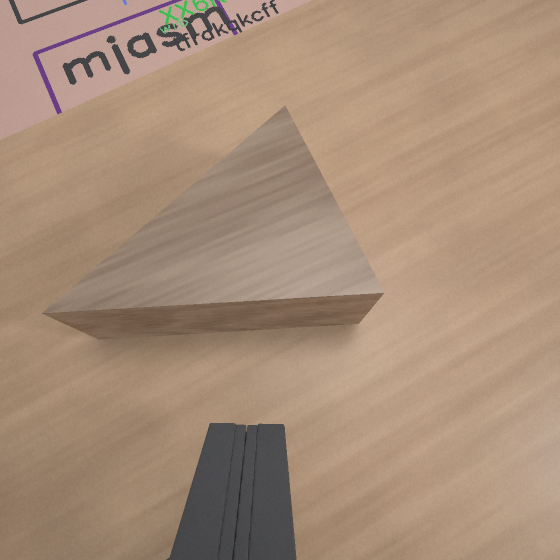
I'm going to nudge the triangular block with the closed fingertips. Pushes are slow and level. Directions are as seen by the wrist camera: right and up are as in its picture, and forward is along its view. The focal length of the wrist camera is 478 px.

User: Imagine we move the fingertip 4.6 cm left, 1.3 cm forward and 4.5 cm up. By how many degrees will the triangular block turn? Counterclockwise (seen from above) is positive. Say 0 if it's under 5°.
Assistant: -25
